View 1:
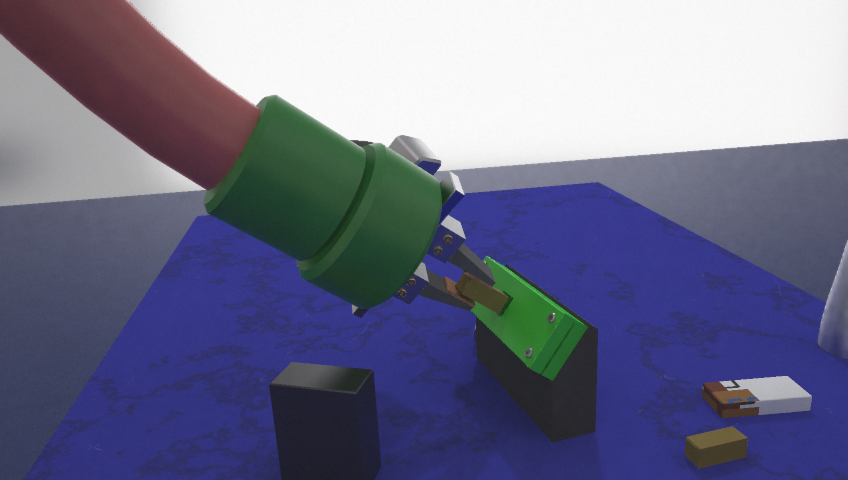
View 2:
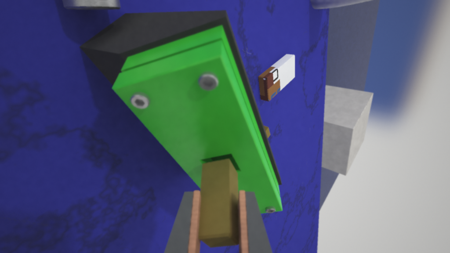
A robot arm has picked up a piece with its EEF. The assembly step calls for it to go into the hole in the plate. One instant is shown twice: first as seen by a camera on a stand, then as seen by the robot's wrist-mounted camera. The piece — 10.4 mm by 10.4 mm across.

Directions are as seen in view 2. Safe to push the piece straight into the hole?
Yes. It's lined up and straight, so push it straight in.
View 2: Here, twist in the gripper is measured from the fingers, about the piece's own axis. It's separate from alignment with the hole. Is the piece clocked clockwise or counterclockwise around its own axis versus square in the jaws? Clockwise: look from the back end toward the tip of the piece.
Counterclockwise
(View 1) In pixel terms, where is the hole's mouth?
(502,303)
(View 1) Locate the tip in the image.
(500,303)
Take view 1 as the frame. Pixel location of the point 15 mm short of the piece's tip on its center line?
(479,291)
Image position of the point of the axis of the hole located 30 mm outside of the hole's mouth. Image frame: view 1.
(459,279)
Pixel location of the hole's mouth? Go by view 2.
(220,165)
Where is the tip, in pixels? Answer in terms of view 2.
(220,167)
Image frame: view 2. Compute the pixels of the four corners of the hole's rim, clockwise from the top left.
(200,160), (230,154), (239,170), (212,175)
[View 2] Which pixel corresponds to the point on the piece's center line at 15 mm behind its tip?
(219,205)
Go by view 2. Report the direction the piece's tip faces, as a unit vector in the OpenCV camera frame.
[0.01, -0.74, 0.67]
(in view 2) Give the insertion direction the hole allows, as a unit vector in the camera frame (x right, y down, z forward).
[0.00, -0.74, 0.67]
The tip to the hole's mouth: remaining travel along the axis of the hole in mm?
1 mm
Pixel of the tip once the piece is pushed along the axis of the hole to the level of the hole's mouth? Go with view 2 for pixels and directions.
(220,165)
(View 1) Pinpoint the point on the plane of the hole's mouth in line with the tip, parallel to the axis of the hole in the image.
(502,303)
